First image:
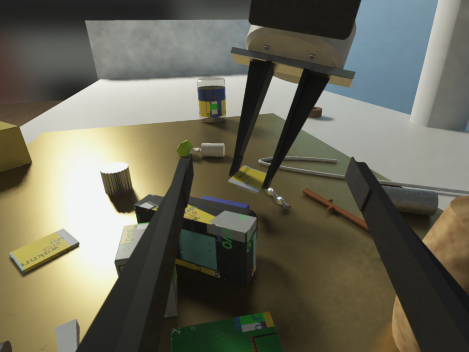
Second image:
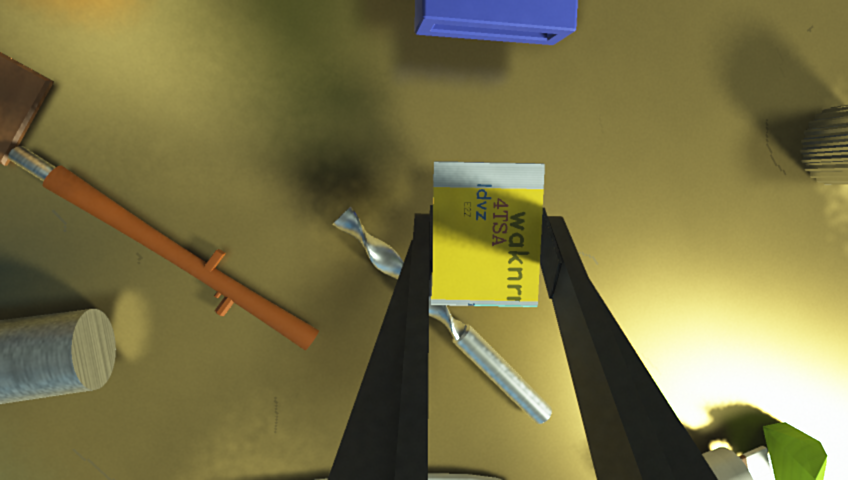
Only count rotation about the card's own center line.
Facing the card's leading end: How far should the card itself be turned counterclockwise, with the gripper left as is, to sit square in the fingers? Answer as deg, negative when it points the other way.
0
